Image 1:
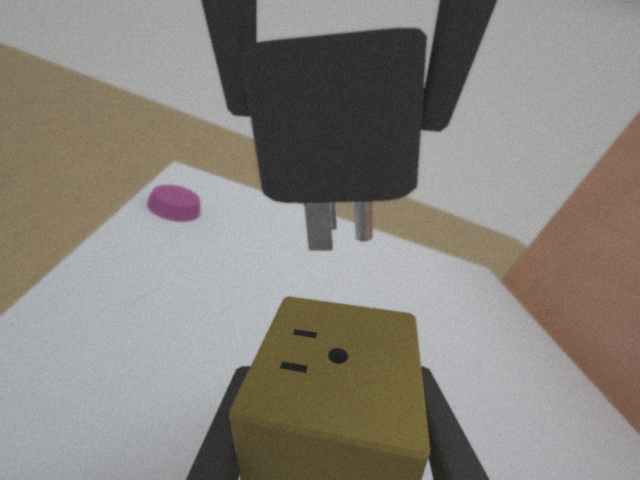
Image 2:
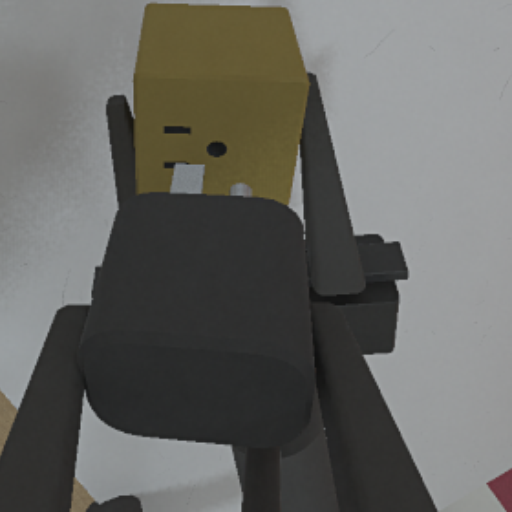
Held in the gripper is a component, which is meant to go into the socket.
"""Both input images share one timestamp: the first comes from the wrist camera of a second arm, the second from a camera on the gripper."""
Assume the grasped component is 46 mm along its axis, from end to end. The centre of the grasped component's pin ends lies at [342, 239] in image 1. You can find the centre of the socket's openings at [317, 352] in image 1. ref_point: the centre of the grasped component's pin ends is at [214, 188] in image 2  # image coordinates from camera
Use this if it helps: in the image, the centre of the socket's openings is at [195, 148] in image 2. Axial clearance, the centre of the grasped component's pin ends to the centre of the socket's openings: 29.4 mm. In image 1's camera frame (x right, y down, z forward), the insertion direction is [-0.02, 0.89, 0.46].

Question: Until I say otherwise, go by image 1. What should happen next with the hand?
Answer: Swing the component's rear end 5 deg right, pivoting on its leading end. Twist it 4 deg clockwise, as seen from its rear end. Shift the component 6 mm left and 13 mm closer to the camera. Then guide it straight in.
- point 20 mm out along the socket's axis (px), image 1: [318, 294]
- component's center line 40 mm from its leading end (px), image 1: [335, 76]
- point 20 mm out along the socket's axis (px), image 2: [195, 201]
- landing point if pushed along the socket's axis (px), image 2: [211, 109]
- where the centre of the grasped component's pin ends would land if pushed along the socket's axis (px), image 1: [337, 321]
